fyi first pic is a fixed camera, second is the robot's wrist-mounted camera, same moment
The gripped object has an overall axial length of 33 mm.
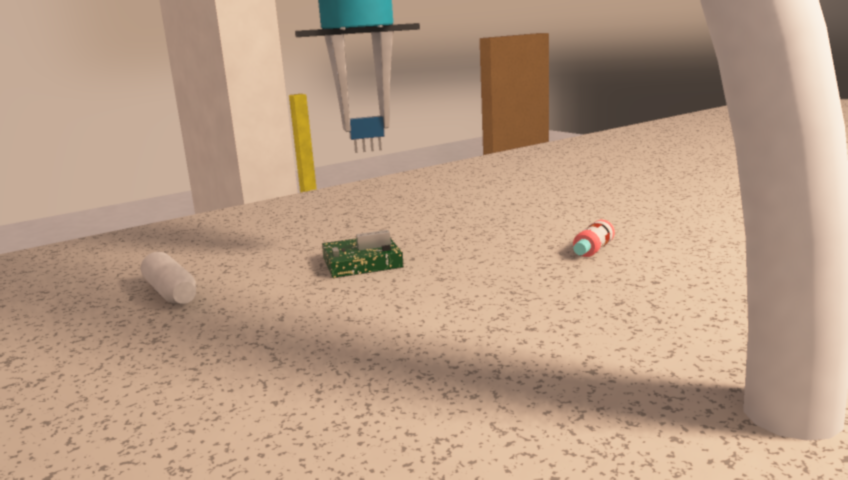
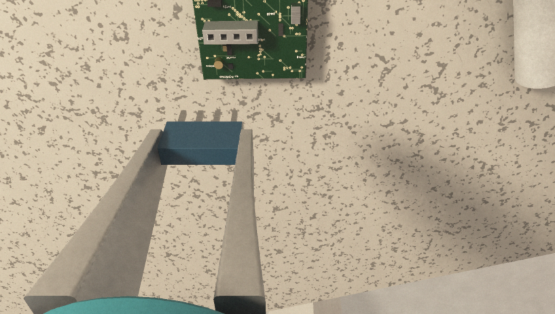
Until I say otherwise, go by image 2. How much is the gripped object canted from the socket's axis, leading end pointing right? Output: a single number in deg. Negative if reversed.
0
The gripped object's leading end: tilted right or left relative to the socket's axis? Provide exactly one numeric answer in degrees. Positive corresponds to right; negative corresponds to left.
0
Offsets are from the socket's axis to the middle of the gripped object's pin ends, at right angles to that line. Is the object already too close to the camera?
No
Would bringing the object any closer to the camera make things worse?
No
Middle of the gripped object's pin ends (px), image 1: [368, 151]
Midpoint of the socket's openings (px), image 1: [372, 233]
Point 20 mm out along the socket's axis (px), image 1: [371, 214]
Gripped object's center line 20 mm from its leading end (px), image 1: [366, 131]
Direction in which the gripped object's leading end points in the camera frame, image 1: [0.06, 0.95, 0.31]
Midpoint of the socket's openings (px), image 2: [230, 37]
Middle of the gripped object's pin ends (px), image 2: [209, 112]
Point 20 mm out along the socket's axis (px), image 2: [227, 51]
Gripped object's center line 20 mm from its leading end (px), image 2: [203, 137]
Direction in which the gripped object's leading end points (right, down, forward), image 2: [0.00, -0.63, 0.78]
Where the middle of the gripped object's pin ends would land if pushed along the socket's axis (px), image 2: [226, 39]
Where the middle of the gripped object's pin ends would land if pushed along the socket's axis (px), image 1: [375, 232]
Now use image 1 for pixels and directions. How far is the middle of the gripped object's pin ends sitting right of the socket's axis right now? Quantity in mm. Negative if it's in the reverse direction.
2.3
